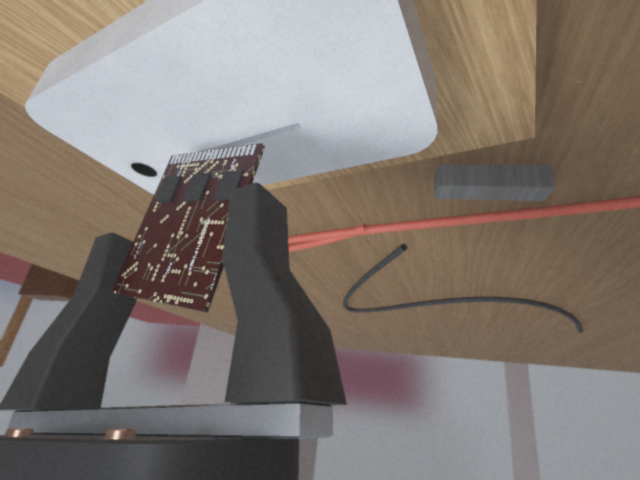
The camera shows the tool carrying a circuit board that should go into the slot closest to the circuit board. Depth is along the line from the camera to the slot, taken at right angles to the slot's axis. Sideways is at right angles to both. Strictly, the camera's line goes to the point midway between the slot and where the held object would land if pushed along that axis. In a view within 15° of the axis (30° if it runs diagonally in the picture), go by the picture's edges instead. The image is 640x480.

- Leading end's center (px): (214, 150)
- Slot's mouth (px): (247, 140)
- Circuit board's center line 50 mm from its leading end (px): (156, 295)
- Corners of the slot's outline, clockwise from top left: (200, 151), (298, 122), (302, 127), (205, 155)
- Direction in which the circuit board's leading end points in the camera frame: [0.24, -0.92, 0.32]
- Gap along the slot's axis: 8.8 mm
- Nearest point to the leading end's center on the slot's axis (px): (242, 160)
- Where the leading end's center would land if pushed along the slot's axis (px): (220, 129)
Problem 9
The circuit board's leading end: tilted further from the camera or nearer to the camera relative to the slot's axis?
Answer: Nearer
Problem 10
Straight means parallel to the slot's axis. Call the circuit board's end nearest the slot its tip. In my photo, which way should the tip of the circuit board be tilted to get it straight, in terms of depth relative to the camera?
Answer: Away from the camera
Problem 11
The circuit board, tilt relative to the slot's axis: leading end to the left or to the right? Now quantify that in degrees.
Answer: Right, 5°
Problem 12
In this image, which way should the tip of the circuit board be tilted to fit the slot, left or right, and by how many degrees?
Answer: Left, 5 degrees
